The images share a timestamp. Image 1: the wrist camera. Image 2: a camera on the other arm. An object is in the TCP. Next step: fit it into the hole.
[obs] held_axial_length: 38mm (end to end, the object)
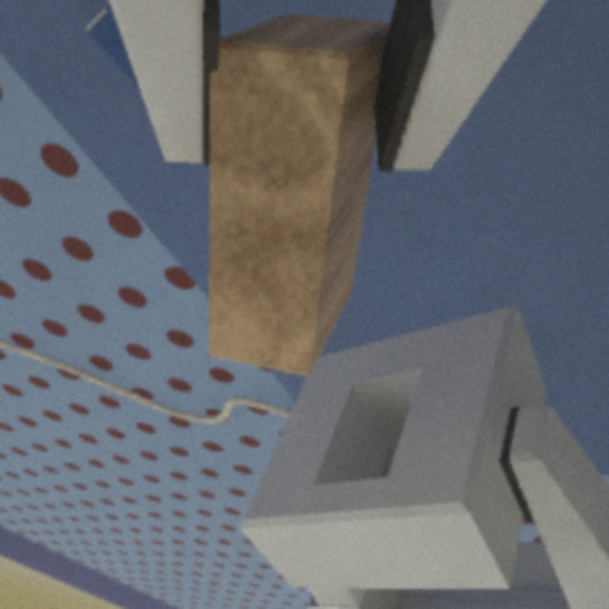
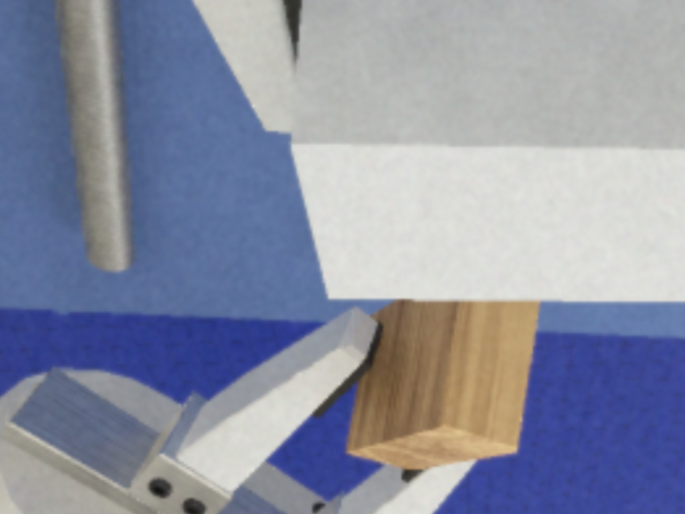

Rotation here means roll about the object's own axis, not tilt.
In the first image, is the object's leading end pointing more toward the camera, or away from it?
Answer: away

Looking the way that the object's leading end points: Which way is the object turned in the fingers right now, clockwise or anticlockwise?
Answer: clockwise
